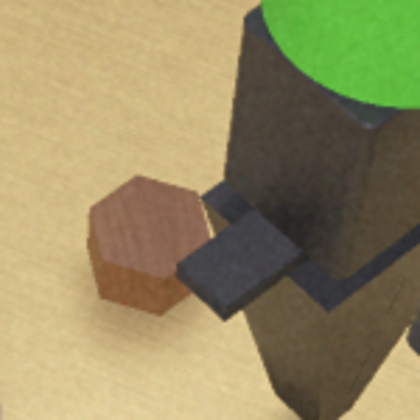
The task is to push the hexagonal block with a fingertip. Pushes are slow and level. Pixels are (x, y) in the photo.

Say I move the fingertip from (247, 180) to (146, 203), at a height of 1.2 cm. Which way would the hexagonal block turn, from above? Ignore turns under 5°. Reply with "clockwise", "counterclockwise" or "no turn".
counterclockwise
